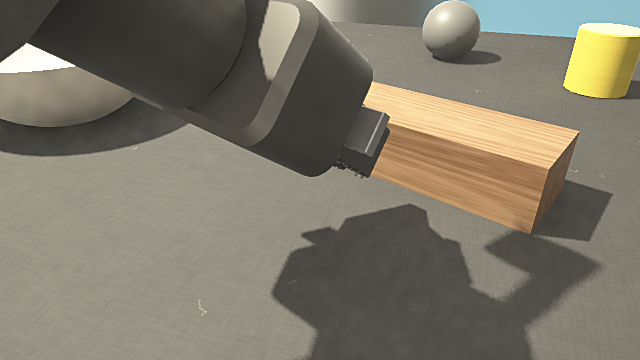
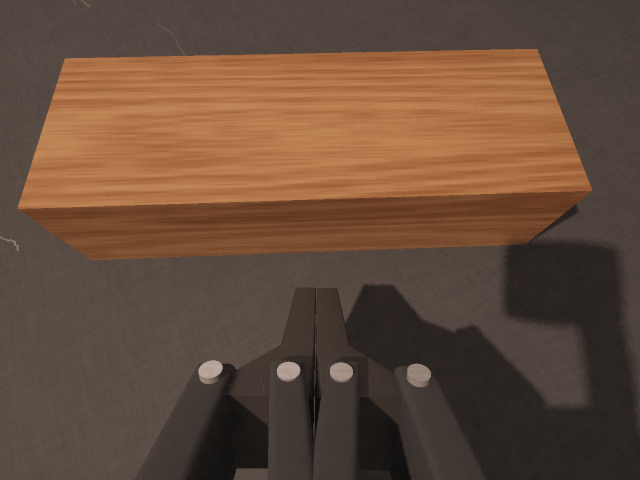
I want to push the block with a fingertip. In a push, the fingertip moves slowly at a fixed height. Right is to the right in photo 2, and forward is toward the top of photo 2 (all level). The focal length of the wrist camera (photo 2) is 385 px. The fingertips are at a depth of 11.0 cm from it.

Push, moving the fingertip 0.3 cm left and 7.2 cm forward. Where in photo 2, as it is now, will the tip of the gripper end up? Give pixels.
(308, 121)

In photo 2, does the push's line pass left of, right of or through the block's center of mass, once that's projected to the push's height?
Through it

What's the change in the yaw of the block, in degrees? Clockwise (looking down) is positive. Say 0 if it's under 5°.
0

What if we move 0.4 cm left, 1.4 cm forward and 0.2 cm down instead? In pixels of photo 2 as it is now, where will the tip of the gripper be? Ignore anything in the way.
(302, 277)

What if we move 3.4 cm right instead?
(432, 321)

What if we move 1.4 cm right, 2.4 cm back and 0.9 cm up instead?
(374, 413)

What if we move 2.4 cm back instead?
(314, 411)

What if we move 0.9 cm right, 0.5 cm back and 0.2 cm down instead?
(346, 340)
